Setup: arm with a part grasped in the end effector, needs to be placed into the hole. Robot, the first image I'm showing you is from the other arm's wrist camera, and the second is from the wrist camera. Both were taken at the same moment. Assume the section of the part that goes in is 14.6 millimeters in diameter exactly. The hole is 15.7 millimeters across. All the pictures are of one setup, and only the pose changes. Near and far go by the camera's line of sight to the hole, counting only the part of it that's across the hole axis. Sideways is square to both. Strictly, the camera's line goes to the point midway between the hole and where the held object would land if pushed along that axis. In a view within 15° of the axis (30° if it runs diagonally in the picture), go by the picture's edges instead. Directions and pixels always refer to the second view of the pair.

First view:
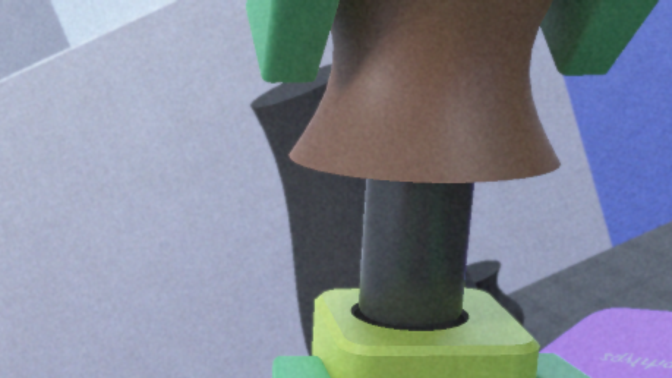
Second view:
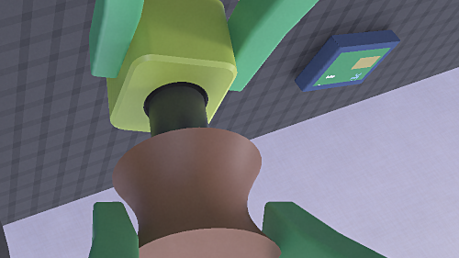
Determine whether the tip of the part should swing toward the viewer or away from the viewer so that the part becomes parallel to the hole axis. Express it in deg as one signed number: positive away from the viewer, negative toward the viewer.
0
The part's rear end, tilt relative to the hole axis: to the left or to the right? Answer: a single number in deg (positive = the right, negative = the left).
0
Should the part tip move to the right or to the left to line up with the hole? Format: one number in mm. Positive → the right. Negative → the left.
0.0

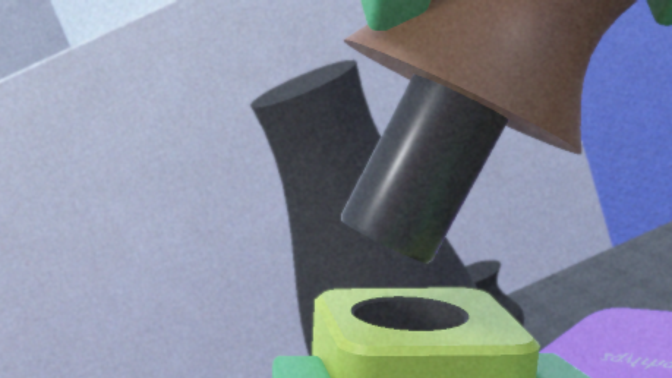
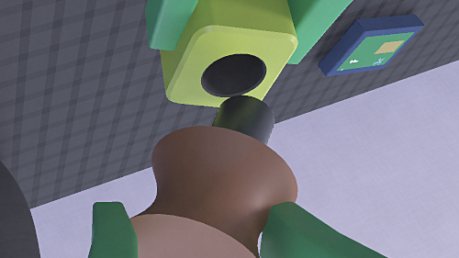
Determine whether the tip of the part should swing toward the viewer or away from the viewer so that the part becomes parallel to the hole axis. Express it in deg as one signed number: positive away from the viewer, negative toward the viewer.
-10
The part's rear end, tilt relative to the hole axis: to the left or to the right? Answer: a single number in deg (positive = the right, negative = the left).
-23
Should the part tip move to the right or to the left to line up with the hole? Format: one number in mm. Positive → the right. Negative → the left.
-1.4

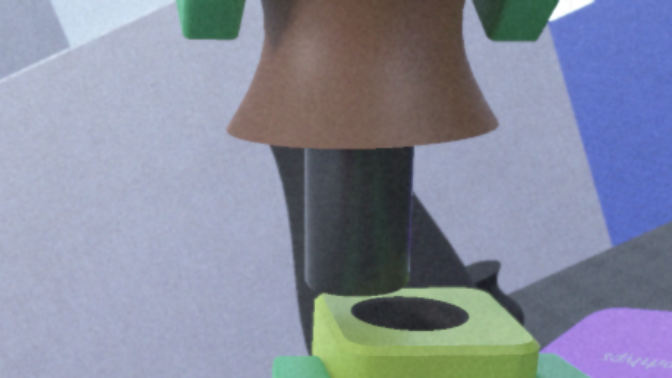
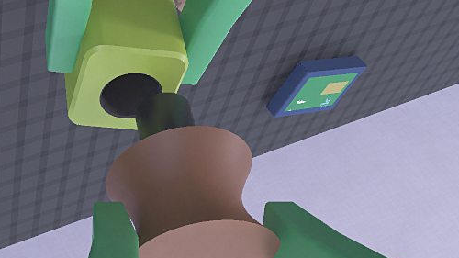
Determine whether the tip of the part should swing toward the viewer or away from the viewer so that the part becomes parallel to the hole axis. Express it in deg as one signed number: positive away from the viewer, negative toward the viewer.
1
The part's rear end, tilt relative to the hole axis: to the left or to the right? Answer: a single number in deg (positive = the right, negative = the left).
2
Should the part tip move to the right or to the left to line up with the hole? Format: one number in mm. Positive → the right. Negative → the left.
-7.4

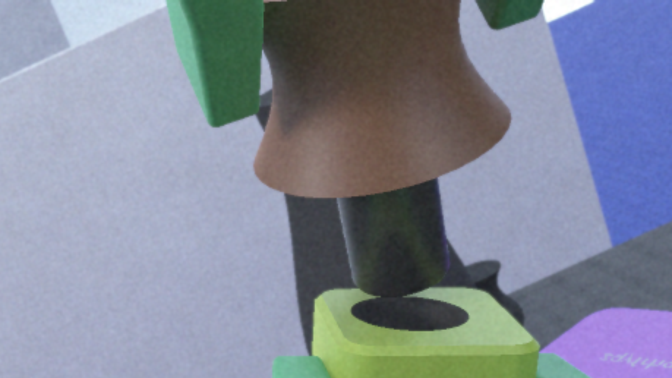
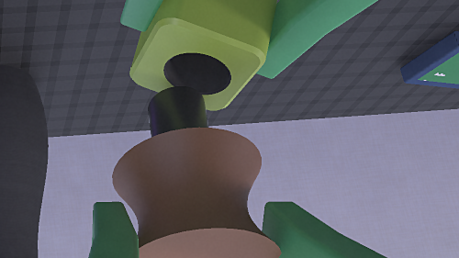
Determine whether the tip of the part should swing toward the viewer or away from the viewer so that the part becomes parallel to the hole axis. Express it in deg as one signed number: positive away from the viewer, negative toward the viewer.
-7
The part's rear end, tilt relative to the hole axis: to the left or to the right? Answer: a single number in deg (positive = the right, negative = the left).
17
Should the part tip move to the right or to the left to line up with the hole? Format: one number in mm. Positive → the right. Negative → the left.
3.4
